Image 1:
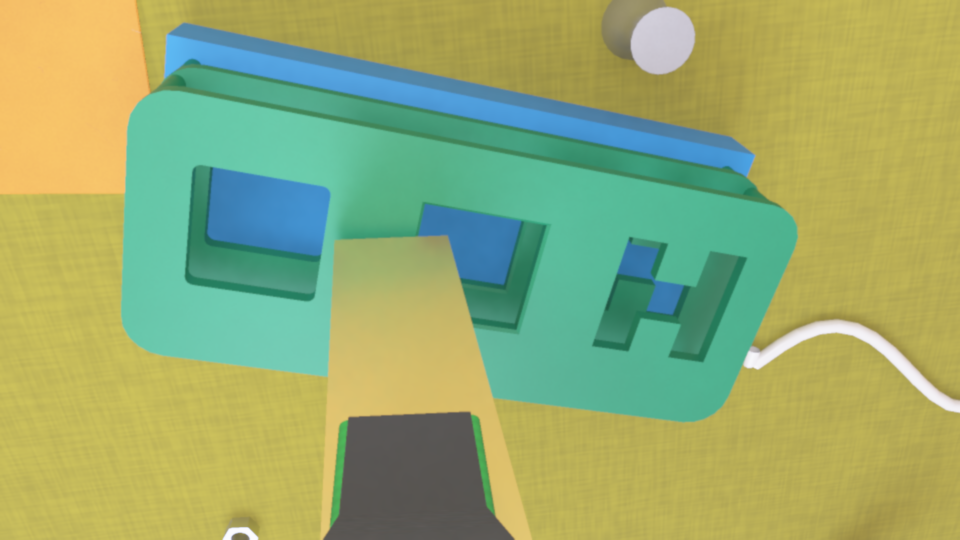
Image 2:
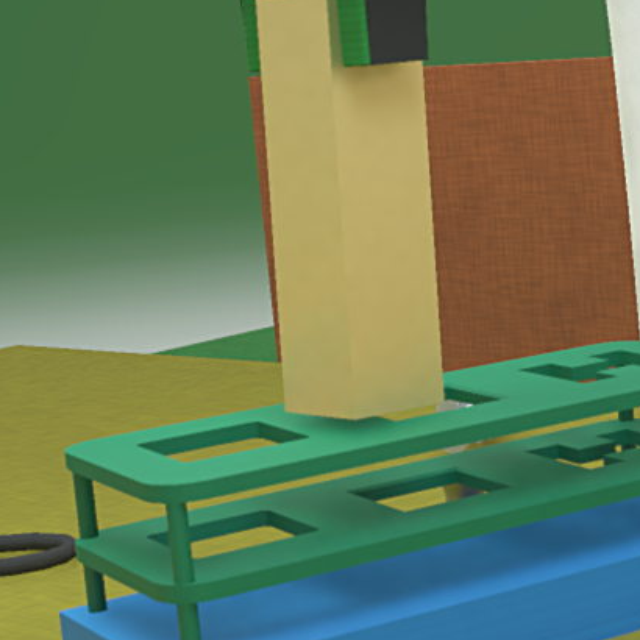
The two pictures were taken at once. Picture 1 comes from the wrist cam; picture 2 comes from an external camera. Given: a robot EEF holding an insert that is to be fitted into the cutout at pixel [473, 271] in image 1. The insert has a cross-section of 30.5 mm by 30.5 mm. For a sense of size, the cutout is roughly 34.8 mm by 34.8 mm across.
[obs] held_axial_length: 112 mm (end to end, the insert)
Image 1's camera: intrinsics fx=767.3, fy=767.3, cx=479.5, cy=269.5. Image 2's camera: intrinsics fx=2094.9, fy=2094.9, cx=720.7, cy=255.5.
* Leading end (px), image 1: (393, 287)
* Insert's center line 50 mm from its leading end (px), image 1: (404, 391)
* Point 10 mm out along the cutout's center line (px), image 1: (476, 288)
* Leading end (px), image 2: (364, 406)
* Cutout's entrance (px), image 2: (423, 401)
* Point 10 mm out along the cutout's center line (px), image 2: (420, 366)
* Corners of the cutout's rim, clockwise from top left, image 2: (340, 405), (447, 384), (508, 397), (397, 419)
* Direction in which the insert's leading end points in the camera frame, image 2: [0.05, 0.99, 0.09]
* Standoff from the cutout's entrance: 3 mm
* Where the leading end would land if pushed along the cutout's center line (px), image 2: (366, 418)
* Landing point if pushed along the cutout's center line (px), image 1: (393, 282)
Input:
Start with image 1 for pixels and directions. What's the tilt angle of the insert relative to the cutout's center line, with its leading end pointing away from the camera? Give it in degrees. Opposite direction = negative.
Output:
0
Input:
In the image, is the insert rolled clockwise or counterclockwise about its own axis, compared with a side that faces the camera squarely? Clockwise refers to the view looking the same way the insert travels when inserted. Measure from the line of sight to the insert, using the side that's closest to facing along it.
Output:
Clockwise
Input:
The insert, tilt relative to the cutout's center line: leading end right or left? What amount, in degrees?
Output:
Left, 3°
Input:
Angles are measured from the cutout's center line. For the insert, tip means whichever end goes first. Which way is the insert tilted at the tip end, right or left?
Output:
Left
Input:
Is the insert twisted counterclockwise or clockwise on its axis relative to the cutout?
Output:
Counterclockwise
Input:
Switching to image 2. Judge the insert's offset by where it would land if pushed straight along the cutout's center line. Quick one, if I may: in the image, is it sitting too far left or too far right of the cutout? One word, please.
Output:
left
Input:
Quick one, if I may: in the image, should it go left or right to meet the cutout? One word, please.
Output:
right
